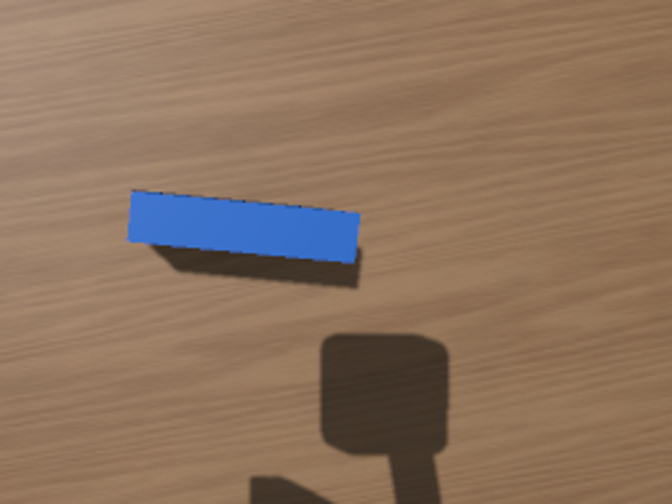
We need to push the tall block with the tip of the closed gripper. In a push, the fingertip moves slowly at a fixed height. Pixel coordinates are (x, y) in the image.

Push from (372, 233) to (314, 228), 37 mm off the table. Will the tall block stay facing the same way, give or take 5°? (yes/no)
yes
